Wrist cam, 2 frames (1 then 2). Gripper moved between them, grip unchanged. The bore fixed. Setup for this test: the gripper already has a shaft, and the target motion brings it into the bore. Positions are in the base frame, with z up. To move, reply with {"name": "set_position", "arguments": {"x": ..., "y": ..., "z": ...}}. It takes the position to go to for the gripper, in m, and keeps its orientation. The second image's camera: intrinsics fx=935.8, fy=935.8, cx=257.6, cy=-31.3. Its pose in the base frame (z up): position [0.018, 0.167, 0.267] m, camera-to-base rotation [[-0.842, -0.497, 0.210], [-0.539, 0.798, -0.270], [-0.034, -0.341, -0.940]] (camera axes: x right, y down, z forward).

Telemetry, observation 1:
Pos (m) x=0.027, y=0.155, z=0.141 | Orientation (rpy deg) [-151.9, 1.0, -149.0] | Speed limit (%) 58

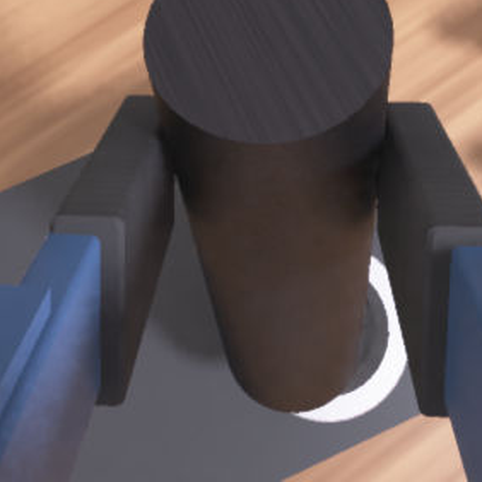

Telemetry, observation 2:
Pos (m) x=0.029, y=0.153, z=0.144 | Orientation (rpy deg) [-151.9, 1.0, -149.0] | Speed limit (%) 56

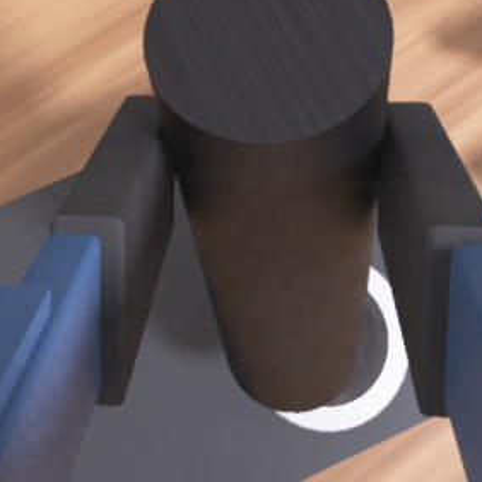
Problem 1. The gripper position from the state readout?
x=0.029, y=0.153, z=0.144
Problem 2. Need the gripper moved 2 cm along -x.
{"name": "set_position", "arguments": {"x": 0.009, "y": 0.153, "z": 0.144}}
